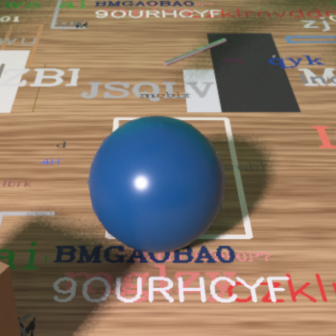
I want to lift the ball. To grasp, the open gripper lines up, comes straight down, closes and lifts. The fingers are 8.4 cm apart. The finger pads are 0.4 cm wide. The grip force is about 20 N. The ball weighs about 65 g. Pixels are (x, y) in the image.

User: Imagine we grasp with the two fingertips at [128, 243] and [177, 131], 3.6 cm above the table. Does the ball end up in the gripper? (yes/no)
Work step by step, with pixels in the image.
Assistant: Way in: clear.
The fingers overlap it by 2.3 cm from their tips.
Width at the pads: 5.7 cm
Once gripped, the pads press on it about 10° from head-on.
Weight: about 65 g
Center of mass: [156, 184], 0.1 cm horizontally from the middle of where it's gripped
The pads can hold that.
Answer: yes
